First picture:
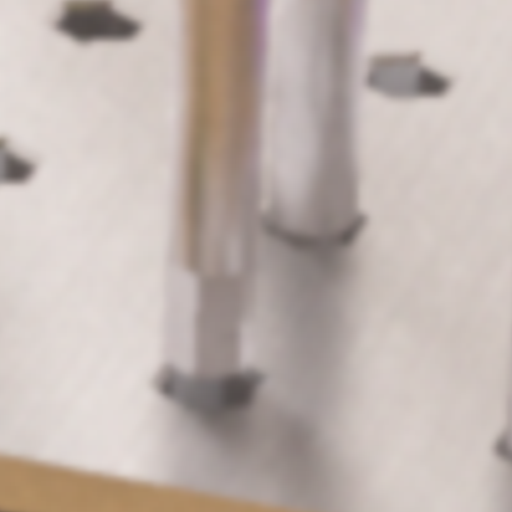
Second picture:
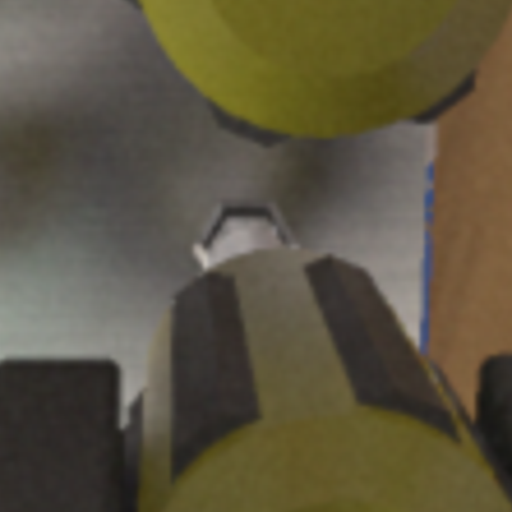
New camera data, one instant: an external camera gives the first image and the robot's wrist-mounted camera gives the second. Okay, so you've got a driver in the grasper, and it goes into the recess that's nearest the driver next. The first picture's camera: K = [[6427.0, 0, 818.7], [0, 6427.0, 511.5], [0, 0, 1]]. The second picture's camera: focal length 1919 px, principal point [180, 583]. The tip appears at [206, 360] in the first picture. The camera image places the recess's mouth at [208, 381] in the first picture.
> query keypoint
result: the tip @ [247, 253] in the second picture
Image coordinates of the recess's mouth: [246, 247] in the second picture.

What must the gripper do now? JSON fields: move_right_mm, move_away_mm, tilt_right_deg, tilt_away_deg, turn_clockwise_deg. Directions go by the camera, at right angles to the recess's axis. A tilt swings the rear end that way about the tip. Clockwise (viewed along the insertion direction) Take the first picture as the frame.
{"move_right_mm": 0.2, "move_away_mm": -0.1, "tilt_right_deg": 0, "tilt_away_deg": 0, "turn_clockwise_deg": 0}
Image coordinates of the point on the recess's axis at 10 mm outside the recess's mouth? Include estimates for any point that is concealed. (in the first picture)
[213, 274]
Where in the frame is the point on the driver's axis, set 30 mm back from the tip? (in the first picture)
[222, 31]
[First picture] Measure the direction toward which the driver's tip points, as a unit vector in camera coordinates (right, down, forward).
[-0.09, 0.86, 0.50]
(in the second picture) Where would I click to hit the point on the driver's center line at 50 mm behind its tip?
[275, 366]
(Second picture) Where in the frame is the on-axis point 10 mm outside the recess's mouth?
[250, 264]
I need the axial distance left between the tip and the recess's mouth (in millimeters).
1.9 mm
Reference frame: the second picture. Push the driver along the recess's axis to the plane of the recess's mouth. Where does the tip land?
[246, 249]
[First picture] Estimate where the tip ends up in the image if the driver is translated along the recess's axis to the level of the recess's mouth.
[205, 381]
